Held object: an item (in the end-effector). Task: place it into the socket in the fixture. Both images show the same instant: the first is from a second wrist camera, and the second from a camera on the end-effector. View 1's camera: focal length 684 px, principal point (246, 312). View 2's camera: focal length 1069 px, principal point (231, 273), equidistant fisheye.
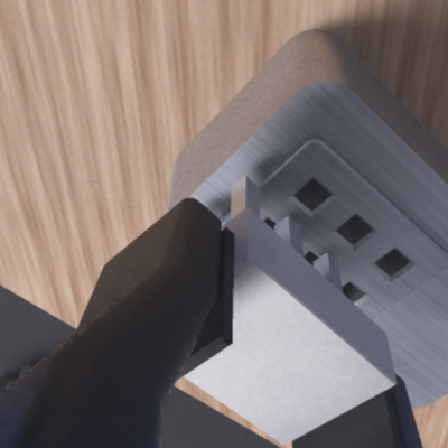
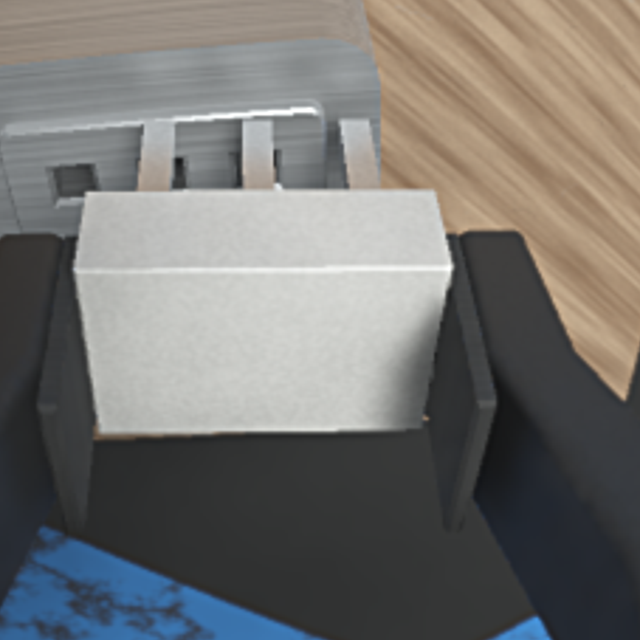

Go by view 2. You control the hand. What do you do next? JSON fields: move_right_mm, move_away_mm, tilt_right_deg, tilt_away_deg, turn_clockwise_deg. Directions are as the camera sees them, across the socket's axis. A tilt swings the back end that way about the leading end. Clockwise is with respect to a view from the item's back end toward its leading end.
{"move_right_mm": -11.1, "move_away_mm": 8.6, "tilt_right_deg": 0, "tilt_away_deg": 0, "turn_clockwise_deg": -4}
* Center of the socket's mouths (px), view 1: (332, 250)
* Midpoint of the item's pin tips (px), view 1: (264, 243)
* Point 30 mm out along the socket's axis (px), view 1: (348, 358)
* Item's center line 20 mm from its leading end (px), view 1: (266, 311)
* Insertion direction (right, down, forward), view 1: [0.00, -0.67, 0.74]
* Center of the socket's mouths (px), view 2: (170, 213)
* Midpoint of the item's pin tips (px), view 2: (256, 170)
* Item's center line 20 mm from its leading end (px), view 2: (260, 276)
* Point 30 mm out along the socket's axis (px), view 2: (159, 382)
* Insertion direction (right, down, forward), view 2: [0.00, -0.67, 0.74]
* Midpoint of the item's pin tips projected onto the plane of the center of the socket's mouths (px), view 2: (256, 163)
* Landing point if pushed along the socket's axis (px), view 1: (264, 239)
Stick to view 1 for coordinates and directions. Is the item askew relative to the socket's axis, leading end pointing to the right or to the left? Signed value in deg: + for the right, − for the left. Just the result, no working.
0
